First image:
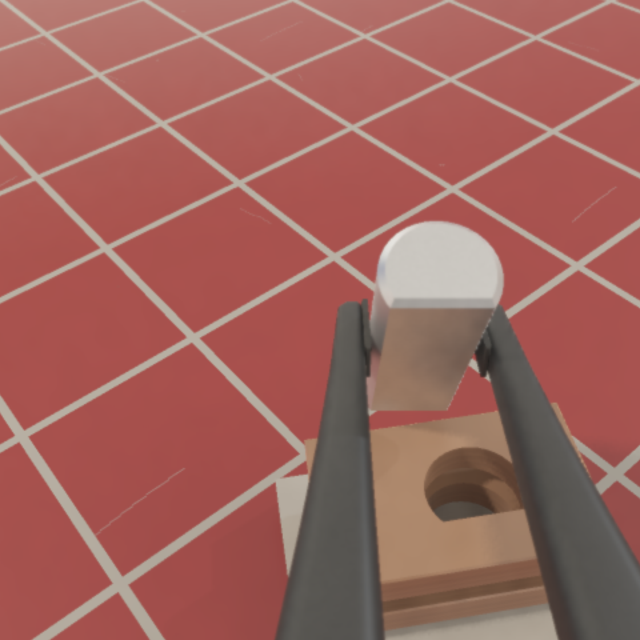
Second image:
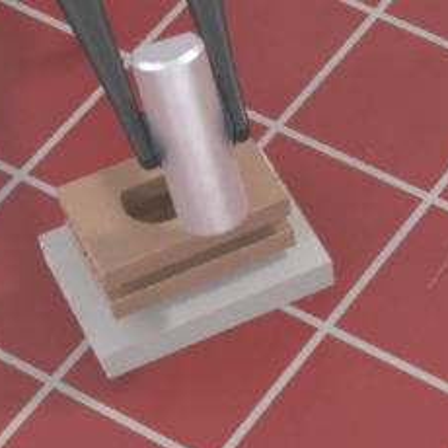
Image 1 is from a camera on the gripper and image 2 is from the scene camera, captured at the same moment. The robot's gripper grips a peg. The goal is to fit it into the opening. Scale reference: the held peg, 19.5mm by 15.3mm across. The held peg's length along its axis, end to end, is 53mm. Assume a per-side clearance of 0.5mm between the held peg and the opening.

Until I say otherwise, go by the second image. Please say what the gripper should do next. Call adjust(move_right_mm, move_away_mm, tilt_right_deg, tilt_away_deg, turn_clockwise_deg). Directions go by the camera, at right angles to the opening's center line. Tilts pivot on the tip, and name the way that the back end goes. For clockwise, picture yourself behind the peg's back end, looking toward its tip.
adjust(-14.5, 19.2, 4, -19, -9)
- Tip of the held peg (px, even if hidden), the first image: (406, 387)
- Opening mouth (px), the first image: (474, 489)
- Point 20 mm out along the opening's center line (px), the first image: (485, 430)
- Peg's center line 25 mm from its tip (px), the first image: (420, 342)
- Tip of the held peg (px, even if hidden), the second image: (215, 218)
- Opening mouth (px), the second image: (156, 195)
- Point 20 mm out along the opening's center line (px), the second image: (145, 147)
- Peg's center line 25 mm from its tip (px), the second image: (192, 139)
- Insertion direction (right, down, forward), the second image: [0.03, 0.54, 0.84]
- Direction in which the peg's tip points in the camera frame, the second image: [0.17, 0.77, 0.62]
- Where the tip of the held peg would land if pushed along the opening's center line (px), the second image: (218, 236)
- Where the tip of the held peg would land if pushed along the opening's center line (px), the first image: (405, 409)
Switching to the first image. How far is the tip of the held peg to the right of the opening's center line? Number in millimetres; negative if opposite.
-16.2
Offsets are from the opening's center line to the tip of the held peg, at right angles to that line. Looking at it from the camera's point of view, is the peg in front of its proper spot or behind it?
behind
